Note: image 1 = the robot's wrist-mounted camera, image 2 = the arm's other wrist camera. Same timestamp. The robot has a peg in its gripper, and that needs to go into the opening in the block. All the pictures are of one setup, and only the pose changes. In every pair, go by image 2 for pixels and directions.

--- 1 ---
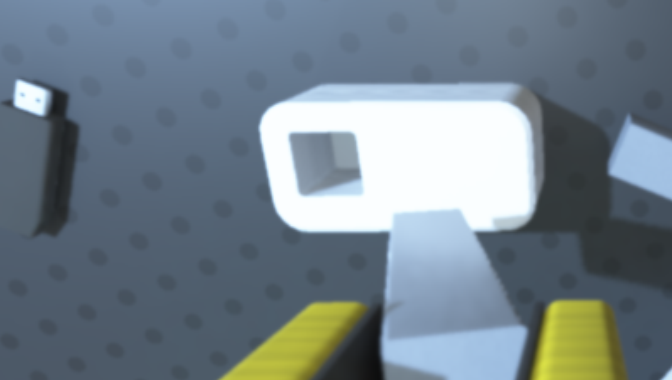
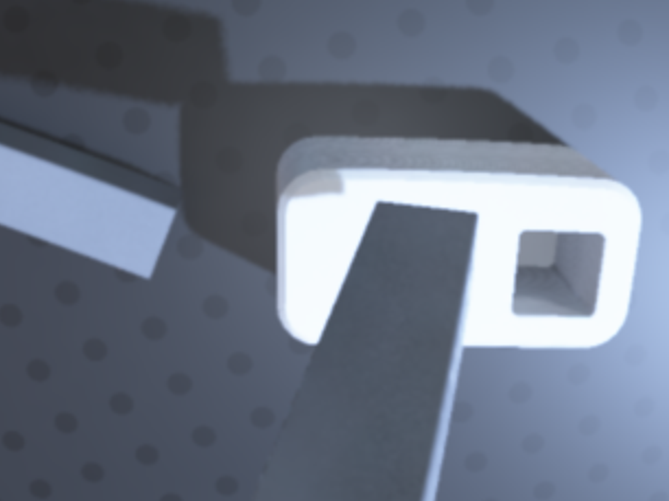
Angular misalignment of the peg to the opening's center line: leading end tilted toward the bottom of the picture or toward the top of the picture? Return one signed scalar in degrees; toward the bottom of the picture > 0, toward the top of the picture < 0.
-9.2
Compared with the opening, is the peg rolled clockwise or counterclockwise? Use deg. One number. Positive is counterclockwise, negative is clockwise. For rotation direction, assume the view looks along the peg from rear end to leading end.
0.0
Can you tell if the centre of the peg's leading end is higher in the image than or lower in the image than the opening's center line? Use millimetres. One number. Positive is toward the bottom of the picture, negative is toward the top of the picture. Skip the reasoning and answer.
-10.8
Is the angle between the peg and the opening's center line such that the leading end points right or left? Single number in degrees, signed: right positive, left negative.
15.3
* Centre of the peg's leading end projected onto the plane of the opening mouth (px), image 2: (401, 207)
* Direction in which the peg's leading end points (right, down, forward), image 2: [0.26, -0.60, 0.76]
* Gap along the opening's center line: 22.5 mm

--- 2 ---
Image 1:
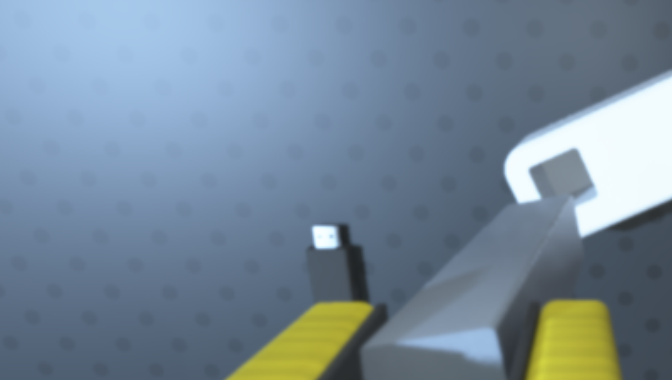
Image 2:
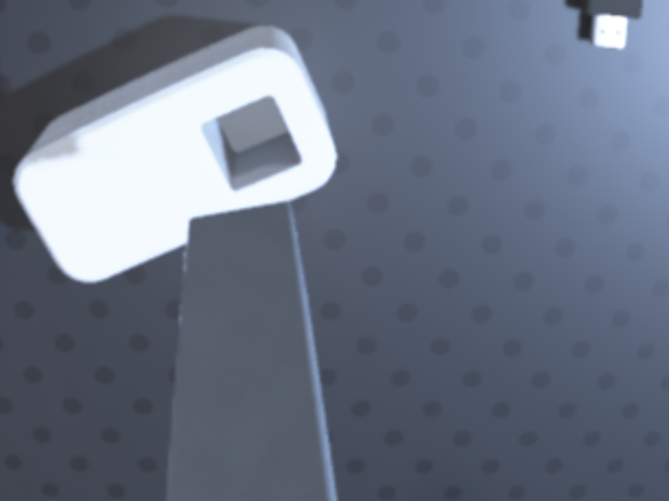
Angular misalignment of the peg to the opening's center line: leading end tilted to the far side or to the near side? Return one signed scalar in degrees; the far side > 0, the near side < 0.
-2.9
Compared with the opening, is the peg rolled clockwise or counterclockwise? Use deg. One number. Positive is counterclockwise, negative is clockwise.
-13.8
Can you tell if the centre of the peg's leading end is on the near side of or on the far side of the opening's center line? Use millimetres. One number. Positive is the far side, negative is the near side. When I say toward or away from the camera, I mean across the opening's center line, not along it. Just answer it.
-0.3
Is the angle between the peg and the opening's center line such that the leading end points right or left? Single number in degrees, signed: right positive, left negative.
-1.7
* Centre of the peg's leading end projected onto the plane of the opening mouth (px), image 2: (250, 142)
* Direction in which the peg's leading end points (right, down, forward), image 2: [-0.04, -0.60, 0.80]
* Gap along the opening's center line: 52.5 mm

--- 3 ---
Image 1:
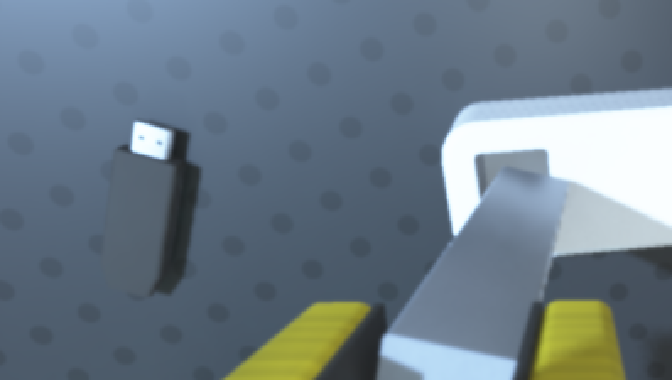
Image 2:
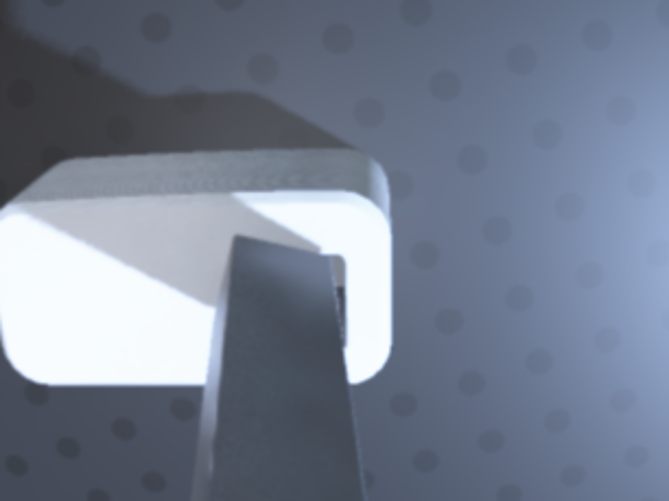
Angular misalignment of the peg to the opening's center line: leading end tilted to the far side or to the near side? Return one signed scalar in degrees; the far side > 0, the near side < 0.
-1.2
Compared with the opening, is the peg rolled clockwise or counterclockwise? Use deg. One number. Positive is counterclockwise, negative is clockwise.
-17.1
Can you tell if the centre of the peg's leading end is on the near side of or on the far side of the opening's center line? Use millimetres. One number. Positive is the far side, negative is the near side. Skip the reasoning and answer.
-2.6
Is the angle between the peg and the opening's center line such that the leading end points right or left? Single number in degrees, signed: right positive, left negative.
-6.5
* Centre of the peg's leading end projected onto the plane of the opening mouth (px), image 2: (273, 282)
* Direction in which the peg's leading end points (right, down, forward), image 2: [0.00, -0.54, 0.84]
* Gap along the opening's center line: 2.7 mm

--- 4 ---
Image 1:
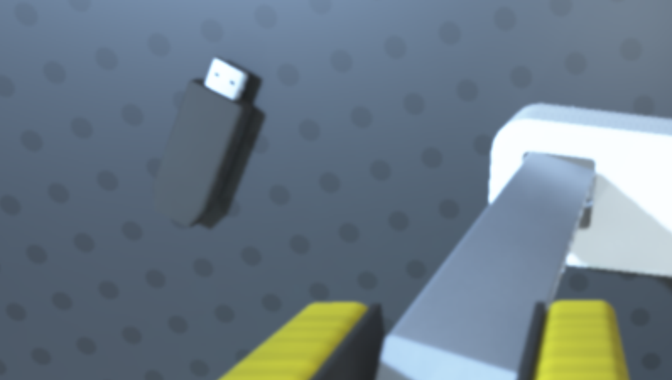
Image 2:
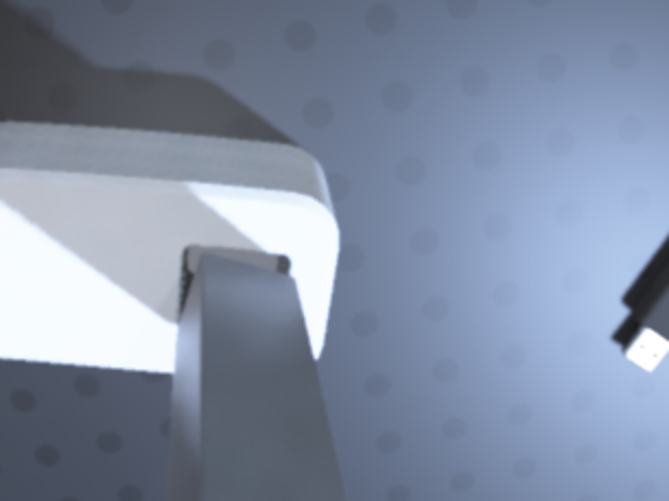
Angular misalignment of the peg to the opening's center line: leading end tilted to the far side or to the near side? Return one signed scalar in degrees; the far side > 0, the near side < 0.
1.7
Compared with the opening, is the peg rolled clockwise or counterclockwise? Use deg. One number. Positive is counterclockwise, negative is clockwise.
-11.4
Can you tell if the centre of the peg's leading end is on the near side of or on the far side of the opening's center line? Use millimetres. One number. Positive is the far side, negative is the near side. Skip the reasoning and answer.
0.4
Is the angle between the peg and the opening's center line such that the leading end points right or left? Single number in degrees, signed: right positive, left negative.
-2.5
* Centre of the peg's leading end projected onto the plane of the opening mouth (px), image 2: (235, 301)
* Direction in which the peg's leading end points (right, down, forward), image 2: [-0.06, -0.50, 0.86]
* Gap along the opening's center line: 2.4 mm
